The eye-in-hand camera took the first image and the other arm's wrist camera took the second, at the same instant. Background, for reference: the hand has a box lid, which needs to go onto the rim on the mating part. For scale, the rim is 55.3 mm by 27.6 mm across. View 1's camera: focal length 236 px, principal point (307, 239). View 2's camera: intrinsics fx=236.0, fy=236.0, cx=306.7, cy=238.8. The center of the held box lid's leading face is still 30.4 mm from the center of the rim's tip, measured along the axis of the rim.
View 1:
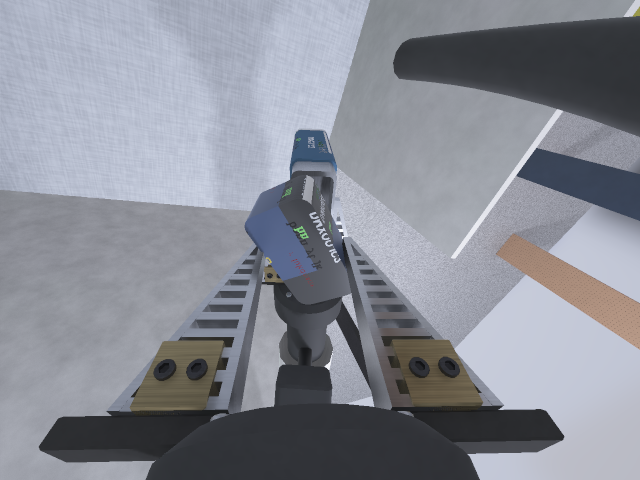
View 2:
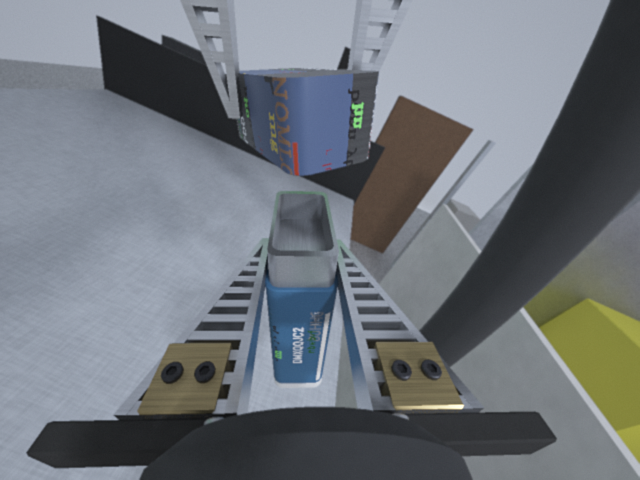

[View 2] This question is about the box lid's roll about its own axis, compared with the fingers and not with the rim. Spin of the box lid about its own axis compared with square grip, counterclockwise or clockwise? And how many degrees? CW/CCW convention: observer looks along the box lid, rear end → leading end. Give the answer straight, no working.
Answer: 27° counterclockwise
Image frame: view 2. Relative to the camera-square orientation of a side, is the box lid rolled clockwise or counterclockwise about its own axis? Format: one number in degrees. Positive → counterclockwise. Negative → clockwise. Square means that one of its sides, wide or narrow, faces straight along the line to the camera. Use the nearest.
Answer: 26
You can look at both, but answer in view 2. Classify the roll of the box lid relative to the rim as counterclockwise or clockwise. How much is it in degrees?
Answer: 27° counterclockwise
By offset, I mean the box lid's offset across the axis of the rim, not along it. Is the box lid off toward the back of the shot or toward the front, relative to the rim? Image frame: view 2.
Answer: Toward the back
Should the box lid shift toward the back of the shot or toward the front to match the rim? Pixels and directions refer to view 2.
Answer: Toward the front
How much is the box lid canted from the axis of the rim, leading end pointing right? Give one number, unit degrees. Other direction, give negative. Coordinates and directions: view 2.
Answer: 4
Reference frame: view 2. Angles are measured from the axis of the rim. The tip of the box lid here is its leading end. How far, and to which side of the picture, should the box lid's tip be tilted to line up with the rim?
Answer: 4° to the left
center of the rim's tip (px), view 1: (312, 211)
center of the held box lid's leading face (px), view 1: (307, 230)
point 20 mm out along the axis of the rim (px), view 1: (313, 228)
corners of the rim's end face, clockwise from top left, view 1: (291, 170), (337, 171), (329, 245), (292, 244)
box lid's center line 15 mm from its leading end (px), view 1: (305, 247)
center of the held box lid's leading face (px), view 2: (295, 145)
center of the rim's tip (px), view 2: (302, 217)
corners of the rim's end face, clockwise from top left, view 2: (276, 190), (326, 191), (340, 256), (265, 255)
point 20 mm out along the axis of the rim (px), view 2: (303, 175)
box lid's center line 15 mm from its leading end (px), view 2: (293, 103)
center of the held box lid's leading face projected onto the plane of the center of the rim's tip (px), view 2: (294, 211)
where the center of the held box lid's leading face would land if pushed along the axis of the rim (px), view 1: (307, 204)
